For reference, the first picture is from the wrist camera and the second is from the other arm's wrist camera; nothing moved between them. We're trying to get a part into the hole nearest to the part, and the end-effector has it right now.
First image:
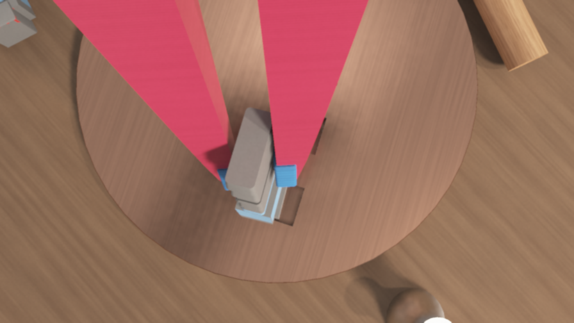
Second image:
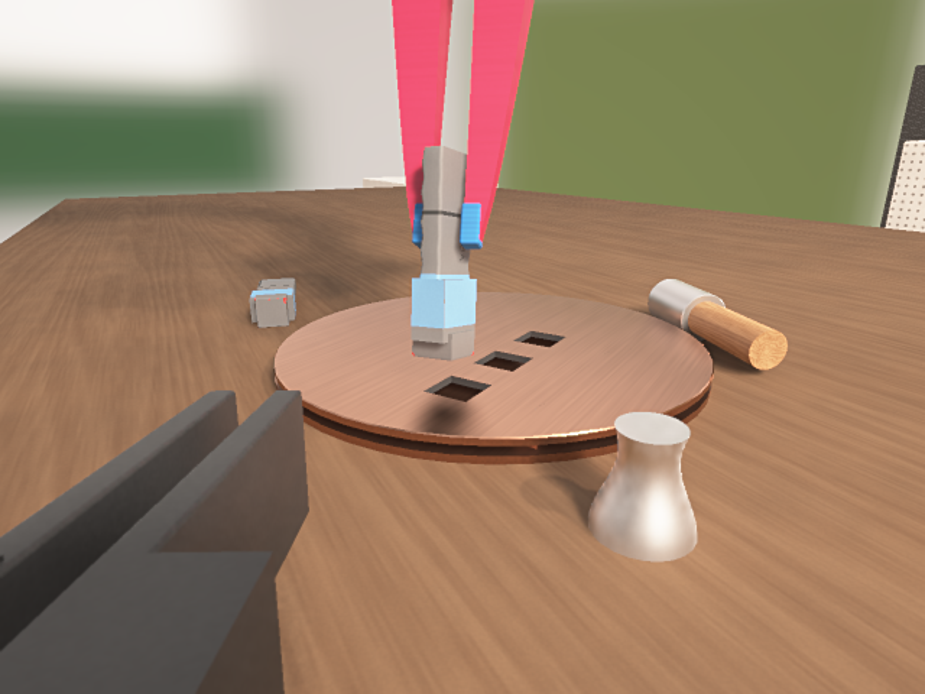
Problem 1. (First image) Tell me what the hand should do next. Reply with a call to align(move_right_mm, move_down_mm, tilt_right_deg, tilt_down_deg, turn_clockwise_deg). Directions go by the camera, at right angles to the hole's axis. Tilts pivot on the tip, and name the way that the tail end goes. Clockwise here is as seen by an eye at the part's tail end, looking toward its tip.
align(6.0, 2.3, 1, 11, 3)
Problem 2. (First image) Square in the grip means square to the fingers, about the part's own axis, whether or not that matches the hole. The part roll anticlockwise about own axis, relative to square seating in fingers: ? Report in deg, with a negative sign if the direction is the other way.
-18
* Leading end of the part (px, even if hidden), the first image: [265, 196]
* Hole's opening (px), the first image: [279, 201]
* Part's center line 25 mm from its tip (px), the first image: [261, 184]
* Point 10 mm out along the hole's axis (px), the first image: [279, 201]
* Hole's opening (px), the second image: [458, 388]
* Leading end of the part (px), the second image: [443, 355]
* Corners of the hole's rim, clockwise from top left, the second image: [423, 391], [451, 375], [492, 385], [465, 402]
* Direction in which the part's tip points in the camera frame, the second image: [-0.03, 0.99, 0.14]
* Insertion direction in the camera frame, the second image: [0.01, 0.95, 0.32]
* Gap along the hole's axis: 0.011 m
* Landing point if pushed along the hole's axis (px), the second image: [443, 384]
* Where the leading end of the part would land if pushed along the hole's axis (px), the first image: [266, 196]
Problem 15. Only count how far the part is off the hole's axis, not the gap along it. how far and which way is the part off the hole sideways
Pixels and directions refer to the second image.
5 mm left
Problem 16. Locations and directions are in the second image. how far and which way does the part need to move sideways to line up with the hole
5 mm right
